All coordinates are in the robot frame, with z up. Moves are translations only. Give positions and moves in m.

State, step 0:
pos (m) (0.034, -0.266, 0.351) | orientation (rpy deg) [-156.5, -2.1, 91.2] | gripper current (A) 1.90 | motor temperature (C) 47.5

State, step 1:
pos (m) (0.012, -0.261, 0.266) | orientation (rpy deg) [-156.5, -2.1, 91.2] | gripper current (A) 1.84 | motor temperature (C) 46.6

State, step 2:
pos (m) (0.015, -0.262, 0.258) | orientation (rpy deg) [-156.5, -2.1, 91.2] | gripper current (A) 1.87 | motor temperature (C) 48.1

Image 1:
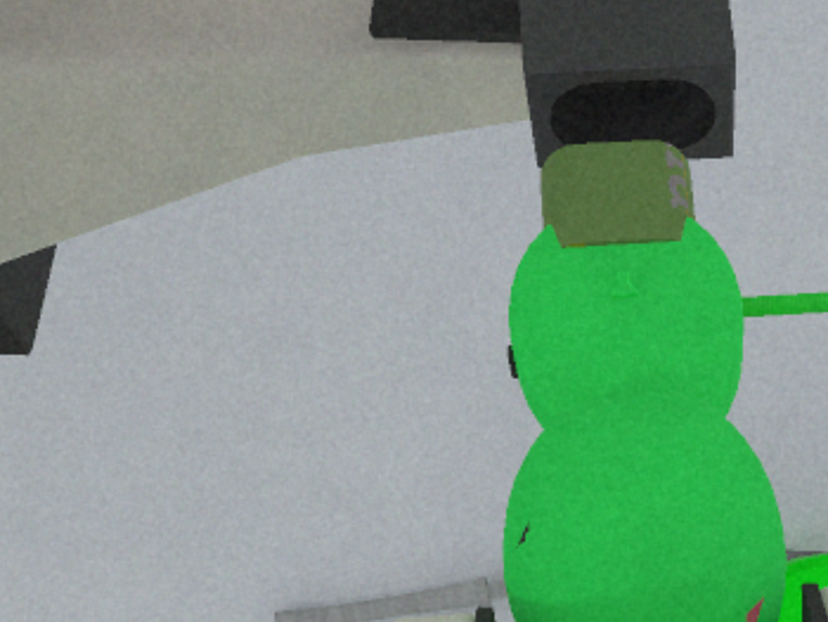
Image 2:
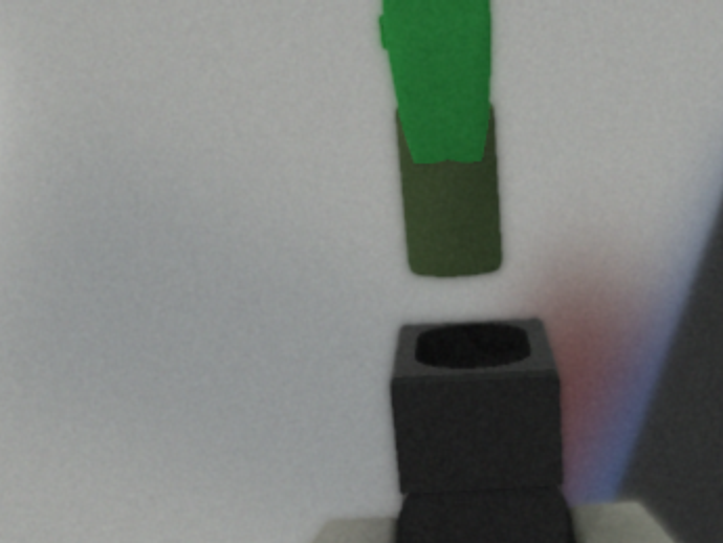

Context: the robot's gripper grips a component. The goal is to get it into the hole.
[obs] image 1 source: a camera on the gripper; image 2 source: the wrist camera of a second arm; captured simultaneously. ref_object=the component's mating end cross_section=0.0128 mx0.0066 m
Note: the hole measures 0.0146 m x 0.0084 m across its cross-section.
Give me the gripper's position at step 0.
(0.034, -0.266, 0.351)

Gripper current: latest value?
1.87 A

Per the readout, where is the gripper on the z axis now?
0.258
